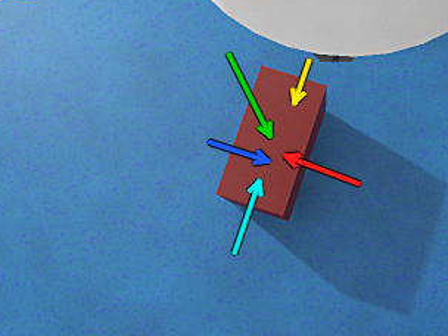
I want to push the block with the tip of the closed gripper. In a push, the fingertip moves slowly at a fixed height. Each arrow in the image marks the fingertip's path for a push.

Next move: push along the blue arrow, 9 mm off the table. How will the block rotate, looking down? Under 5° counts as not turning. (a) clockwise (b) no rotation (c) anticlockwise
c
